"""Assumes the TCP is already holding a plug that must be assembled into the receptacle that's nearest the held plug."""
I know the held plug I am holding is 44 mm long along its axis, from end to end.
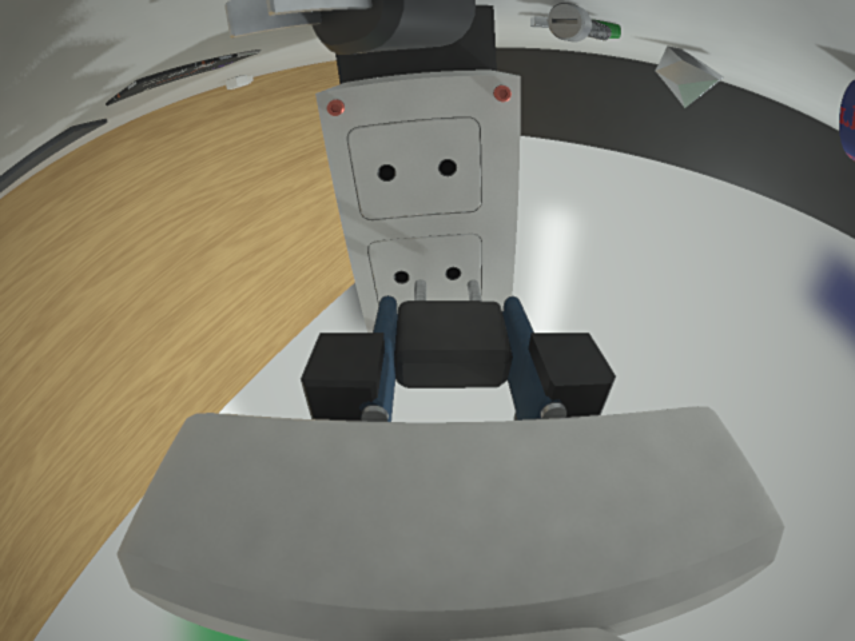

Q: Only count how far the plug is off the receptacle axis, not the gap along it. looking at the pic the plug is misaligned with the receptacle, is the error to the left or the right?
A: to the right
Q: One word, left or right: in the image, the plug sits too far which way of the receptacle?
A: right
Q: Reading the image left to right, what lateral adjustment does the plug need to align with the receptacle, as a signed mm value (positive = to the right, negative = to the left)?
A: -6.9 mm
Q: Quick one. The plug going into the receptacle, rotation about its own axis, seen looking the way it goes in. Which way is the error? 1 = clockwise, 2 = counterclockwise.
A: 1
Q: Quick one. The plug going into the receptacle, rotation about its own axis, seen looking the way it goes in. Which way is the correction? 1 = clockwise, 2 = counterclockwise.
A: 2
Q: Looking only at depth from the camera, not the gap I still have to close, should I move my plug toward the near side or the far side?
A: Toward the near side.
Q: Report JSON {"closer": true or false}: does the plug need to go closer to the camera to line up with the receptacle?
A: {"closer": true}
